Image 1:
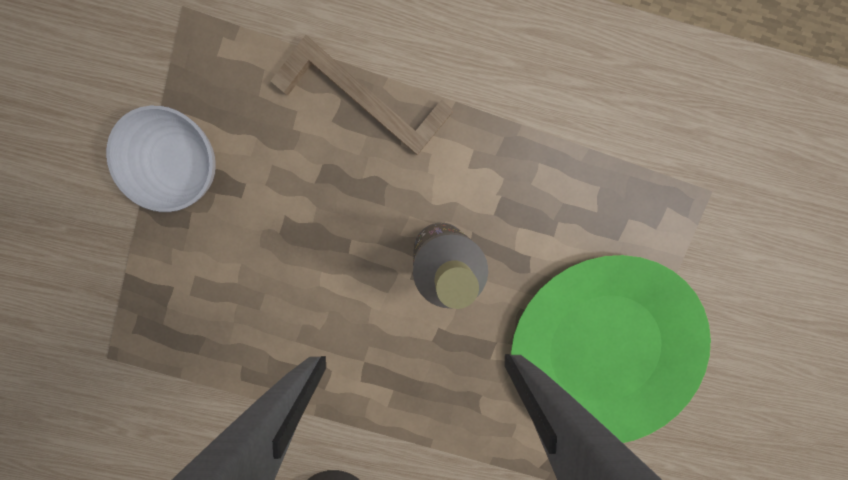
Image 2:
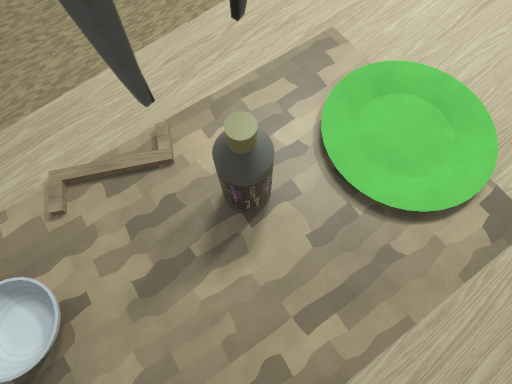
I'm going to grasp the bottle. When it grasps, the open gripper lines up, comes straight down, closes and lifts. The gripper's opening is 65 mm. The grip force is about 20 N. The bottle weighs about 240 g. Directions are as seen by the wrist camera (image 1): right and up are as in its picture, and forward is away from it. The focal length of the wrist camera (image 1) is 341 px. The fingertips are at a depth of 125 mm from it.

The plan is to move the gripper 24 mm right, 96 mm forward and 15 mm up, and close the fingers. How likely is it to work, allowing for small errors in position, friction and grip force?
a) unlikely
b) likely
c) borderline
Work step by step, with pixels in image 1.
Open fingertips: [405, 285] and [505, 285]
Their height above the table: 153 mm
Way in: clear.
Between the pads: nothing. They close 2 mm short of it.
Answer: a

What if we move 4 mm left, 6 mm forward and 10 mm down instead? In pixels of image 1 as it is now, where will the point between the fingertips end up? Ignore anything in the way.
[407, 382]

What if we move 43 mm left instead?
[299, 361]

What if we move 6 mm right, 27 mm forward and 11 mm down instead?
[431, 363]

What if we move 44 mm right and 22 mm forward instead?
[518, 342]

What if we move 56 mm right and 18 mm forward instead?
[550, 345]

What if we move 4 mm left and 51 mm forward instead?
[410, 325]

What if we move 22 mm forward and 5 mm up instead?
[417, 330]

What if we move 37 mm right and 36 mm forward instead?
[496, 333]
